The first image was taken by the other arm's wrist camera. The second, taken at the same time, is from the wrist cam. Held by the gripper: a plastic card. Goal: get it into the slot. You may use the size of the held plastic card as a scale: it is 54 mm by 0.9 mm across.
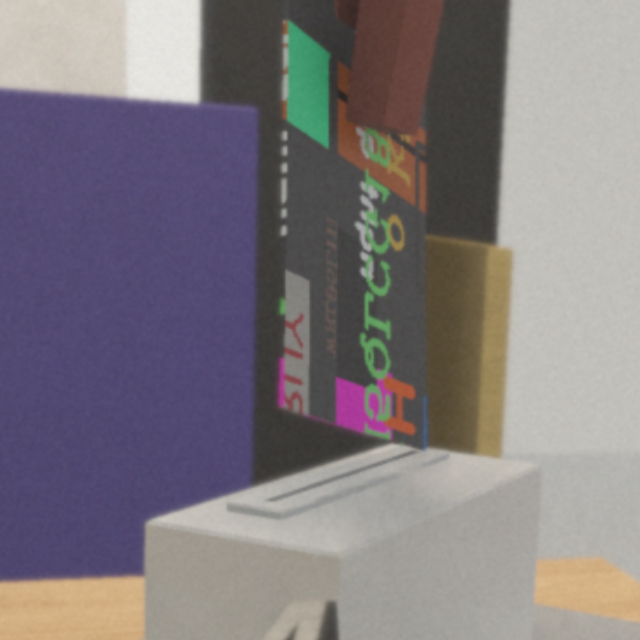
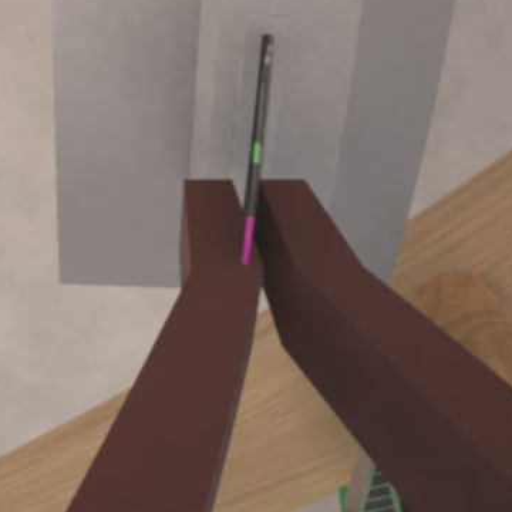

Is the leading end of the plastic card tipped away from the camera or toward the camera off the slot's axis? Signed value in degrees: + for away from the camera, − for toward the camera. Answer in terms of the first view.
-20

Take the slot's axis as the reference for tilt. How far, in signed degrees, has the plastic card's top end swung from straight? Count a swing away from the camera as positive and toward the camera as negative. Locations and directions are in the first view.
+20°

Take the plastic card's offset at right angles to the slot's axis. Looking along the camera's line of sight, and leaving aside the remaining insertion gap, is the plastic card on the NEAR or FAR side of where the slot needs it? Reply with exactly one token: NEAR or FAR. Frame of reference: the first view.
FAR

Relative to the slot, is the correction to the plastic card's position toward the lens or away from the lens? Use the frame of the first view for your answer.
Toward the lens

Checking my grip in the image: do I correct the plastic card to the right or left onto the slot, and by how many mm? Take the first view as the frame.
Left, 1.6 mm

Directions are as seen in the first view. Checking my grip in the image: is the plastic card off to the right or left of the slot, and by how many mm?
Right, 1.6 mm

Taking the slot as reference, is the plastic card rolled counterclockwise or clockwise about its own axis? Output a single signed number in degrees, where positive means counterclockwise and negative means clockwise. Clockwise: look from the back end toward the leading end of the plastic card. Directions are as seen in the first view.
0

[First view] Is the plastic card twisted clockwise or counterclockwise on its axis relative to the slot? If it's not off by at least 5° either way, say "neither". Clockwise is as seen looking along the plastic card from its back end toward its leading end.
neither

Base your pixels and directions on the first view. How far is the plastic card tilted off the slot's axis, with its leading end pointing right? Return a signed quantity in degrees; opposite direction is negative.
2

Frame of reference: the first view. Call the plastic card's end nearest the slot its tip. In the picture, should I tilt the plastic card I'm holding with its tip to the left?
Yes

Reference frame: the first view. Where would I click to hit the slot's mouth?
[350, 473]

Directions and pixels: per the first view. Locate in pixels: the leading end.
[360, 431]

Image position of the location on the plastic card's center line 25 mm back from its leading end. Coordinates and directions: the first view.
[360, 299]

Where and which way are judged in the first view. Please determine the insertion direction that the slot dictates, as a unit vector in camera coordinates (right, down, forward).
[-0.06, 0.98, 0.20]

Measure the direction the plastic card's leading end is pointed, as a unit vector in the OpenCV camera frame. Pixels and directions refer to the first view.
[0.01, 0.99, -0.13]

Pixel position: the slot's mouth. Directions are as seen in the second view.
[255, 135]

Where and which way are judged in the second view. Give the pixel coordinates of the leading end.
[263, 144]

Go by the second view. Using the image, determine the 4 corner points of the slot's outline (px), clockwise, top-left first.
[262, 35], [270, 36], [248, 223], [241, 223]

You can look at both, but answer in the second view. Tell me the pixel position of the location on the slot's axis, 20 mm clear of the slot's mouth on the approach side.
[266, 177]

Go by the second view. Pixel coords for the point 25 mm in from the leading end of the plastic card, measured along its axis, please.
[259, 168]

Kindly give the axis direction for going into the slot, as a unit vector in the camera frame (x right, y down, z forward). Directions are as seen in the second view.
[0.06, -0.52, 0.85]

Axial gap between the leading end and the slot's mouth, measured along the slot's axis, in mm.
7.7 mm

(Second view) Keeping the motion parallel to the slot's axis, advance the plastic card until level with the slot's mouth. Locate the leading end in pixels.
[259, 129]

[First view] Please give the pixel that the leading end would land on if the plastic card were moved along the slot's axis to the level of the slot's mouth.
[359, 472]
